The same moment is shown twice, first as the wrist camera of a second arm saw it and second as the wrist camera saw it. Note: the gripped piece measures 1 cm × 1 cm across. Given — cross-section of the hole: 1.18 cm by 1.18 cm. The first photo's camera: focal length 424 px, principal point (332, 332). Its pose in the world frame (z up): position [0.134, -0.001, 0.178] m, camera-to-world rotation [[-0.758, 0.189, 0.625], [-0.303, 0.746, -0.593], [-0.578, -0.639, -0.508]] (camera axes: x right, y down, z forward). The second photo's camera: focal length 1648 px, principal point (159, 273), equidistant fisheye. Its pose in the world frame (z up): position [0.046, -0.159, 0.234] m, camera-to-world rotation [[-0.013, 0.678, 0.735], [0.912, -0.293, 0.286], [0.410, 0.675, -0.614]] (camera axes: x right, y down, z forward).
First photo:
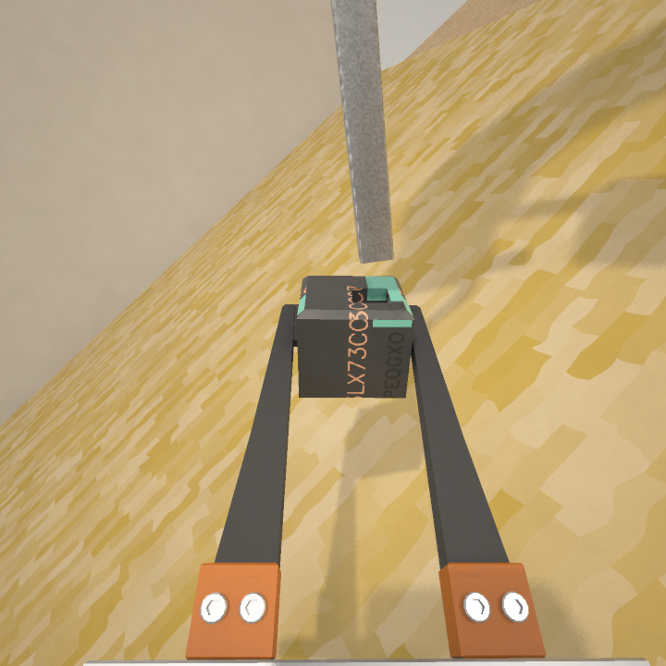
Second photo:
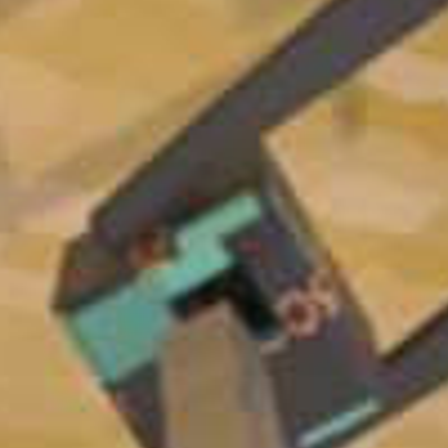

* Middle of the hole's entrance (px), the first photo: (370, 295)
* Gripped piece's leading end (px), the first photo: (375, 256)
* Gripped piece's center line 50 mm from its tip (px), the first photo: (358, 64)
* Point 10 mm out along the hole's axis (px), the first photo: (372, 264)
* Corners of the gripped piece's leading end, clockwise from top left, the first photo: (358, 254), (390, 249), (394, 259), (360, 264)
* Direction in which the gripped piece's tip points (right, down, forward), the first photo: [0.13, 0.88, 0.45]
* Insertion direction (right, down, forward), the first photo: [-0.01, 0.88, 0.47]
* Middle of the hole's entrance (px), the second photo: (223, 316)
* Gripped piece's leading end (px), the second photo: (211, 350)
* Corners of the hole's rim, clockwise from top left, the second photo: (160, 301), (240, 257), (285, 332), (207, 374)
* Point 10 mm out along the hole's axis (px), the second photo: (224, 345)
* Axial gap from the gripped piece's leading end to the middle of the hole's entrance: 12.1 mm
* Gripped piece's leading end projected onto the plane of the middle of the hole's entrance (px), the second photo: (210, 315)
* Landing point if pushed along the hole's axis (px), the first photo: (373, 293)

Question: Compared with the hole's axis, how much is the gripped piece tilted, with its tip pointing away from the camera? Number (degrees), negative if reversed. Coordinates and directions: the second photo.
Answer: -7.8

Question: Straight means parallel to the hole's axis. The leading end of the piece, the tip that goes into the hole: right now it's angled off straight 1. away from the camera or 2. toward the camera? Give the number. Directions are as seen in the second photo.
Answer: 2

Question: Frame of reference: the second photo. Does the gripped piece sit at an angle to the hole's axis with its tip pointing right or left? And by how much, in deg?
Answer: Left, 3.5 degrees

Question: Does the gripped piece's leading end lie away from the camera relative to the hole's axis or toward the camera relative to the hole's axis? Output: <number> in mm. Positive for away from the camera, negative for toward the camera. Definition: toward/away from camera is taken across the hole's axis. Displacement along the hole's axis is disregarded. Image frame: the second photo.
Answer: -0.3

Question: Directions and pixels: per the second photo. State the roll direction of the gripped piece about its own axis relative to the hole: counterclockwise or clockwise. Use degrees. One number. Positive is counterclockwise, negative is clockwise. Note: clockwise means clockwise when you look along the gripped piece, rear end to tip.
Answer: +0.4

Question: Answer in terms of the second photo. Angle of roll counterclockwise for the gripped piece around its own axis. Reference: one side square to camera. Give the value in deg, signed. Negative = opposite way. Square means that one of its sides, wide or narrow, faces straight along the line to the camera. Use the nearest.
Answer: +23.0

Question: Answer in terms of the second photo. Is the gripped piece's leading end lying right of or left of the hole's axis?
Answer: Left

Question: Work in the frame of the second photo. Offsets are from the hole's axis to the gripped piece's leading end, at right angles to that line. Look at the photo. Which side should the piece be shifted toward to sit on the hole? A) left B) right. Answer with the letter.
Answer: B
